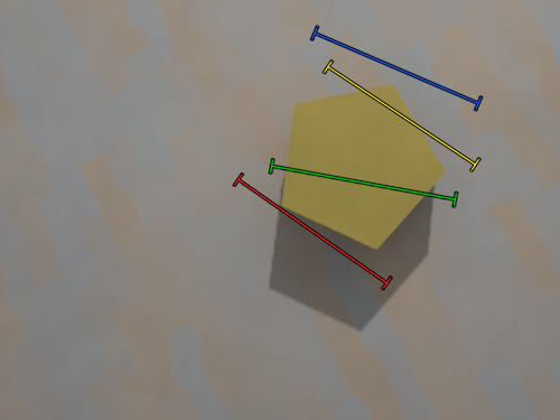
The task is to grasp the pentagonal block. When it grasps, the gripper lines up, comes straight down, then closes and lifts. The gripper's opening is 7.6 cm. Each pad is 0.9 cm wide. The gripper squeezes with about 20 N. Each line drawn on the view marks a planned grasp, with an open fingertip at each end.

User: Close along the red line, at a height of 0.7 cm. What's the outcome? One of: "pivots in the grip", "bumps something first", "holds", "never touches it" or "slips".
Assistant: slips
